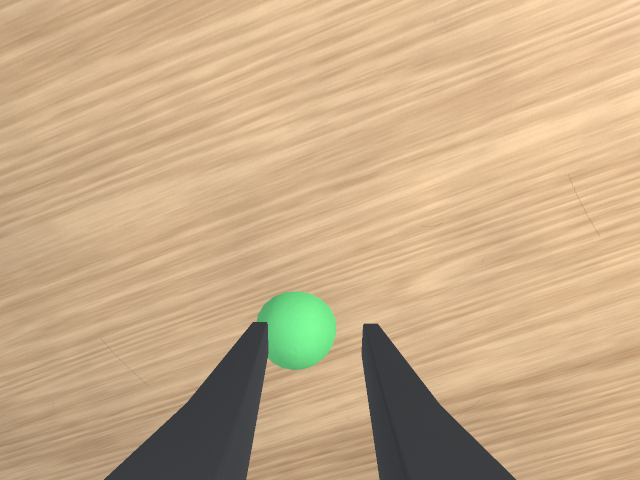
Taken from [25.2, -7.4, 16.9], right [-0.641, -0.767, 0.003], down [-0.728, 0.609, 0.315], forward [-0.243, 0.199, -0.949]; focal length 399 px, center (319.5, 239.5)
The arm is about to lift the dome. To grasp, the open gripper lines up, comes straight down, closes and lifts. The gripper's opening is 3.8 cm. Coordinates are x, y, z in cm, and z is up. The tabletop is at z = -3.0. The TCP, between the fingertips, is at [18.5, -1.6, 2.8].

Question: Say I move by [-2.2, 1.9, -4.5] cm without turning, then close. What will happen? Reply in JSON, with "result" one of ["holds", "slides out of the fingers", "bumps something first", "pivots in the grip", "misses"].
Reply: {"result": "bumps something first"}

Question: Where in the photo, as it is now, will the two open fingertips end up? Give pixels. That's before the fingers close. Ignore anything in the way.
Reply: [279, 339] and [350, 340]

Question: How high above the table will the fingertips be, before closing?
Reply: 1.3 cm

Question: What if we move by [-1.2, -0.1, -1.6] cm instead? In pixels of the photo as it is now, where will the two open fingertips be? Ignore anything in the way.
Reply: [293, 334] and [377, 335]

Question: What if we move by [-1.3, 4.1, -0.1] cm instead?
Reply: [218, 409] and [305, 410]
